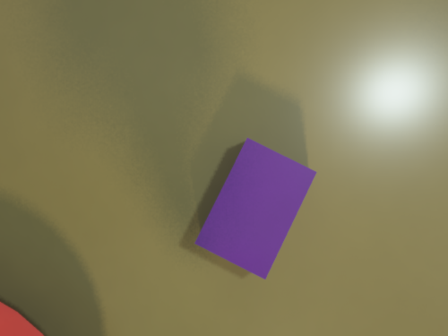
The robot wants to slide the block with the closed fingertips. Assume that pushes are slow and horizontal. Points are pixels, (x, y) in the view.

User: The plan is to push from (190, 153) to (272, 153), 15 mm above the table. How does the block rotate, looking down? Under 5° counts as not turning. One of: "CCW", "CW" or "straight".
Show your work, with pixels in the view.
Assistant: In the view, it goes mostly right.
The center of mass is at (255, 204).
The push's line passes above the center of mass.
Pushing right, above the center of mass, turns it clockwise.
Answer: CW
